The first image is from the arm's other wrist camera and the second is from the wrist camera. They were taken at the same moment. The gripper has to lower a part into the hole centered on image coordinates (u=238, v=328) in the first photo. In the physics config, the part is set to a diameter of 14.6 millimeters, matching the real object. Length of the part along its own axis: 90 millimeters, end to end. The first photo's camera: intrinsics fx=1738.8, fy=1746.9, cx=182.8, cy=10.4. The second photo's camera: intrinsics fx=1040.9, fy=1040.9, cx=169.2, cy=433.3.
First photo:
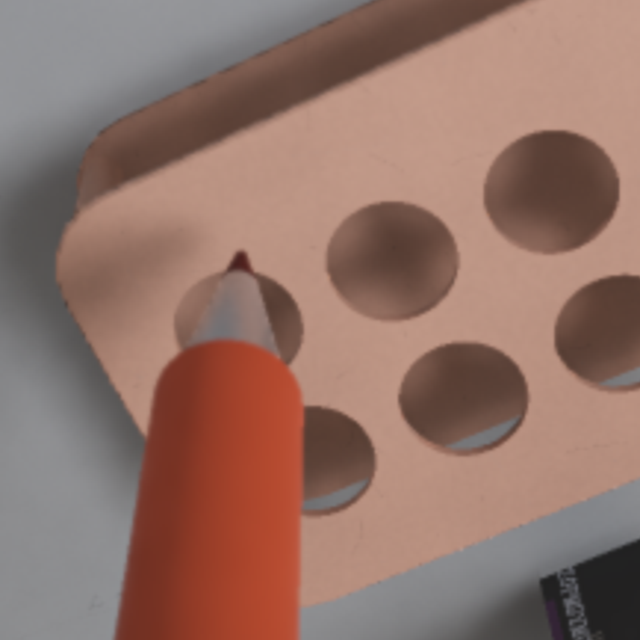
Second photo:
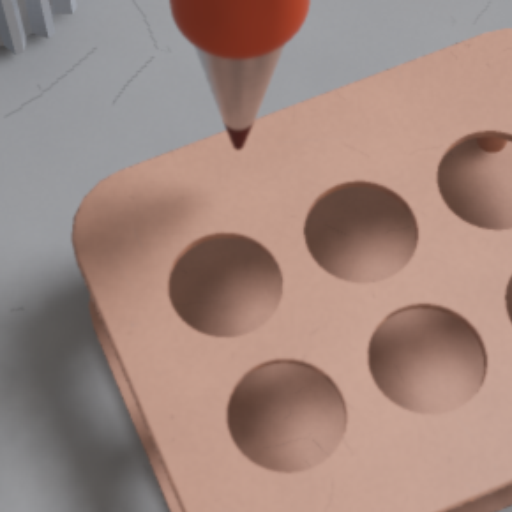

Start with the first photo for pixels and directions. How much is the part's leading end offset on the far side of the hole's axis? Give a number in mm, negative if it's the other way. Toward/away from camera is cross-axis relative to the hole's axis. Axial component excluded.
-15
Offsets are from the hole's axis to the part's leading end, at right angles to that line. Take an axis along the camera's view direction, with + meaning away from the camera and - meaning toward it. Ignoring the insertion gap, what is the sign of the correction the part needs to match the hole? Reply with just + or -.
+
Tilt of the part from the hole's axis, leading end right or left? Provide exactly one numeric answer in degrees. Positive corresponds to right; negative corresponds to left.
+1.2
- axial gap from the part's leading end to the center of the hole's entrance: 11 mm
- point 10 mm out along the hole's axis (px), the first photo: (236, 371)
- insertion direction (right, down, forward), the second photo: [0.03, 0.30, 0.95]
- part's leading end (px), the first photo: (241, 255)
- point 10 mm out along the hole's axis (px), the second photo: (226, 250)
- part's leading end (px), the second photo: (238, 144)
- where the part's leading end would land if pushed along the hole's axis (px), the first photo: (243, 214)
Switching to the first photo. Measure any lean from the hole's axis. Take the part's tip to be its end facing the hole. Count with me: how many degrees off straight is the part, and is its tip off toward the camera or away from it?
2.7 degrees, toward the camera.
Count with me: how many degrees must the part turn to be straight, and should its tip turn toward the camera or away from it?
2.7 degrees, away from the camera.
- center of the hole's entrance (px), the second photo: (225, 284)
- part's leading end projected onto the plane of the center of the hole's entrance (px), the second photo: (236, 187)
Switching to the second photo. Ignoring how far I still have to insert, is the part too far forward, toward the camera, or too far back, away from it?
It's too far back.
